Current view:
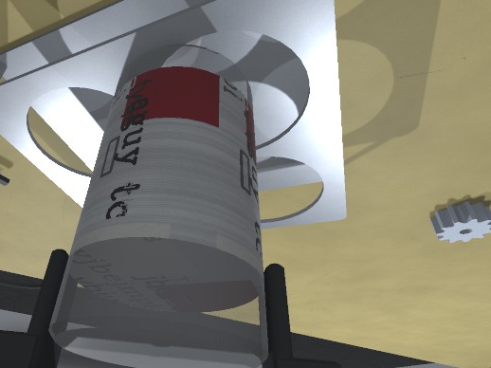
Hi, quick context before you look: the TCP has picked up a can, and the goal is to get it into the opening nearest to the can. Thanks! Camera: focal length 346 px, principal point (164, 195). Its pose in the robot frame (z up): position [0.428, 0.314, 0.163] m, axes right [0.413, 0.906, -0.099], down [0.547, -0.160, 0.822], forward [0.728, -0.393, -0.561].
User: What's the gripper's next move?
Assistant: Shift the can 20.8 mm right. Then slide it straight in.

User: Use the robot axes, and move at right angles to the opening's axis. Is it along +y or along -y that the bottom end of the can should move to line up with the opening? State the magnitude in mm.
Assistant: +y, 19.5 mm

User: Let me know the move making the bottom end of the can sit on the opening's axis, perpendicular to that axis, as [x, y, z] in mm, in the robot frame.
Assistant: [7.2, 19.5, 0.0]

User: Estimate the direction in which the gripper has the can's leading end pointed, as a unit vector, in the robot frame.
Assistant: [0.01, 0.00, -1.00]
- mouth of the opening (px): (227, 103)
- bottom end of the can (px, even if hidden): (183, 103)
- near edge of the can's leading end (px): (182, 45)
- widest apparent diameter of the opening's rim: 158 px
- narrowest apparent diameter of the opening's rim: 123 px
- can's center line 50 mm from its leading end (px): (173, 189)
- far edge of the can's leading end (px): (183, 147)
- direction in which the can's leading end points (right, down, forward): [0.10, -0.82, 0.57]
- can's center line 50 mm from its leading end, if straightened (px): (174, 189)
